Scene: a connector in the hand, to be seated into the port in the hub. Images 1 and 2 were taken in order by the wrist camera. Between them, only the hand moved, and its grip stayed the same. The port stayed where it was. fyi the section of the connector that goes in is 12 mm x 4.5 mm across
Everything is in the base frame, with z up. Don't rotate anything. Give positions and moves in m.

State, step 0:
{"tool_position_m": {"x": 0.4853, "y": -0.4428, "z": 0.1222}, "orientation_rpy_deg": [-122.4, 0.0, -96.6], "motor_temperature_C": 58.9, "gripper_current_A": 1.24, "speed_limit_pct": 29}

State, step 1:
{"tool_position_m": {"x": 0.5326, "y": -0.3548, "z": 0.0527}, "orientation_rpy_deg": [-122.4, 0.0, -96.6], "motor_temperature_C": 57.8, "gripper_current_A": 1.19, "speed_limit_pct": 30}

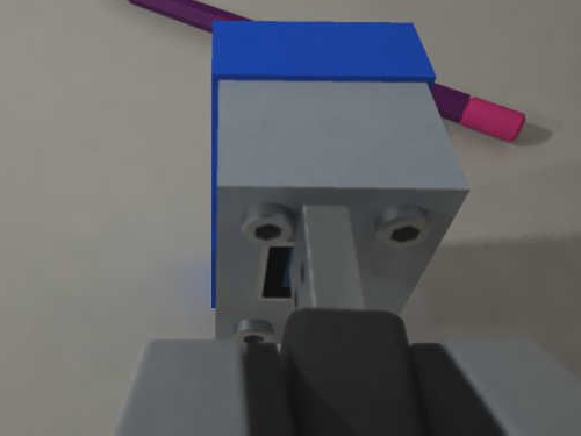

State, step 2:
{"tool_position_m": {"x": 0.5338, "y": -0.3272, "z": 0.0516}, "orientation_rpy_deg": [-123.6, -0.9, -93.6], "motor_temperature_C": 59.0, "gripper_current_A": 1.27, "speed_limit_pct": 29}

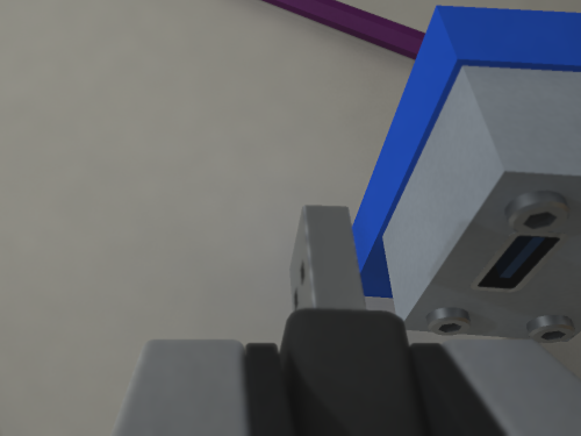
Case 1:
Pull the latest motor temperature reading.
59.0 C
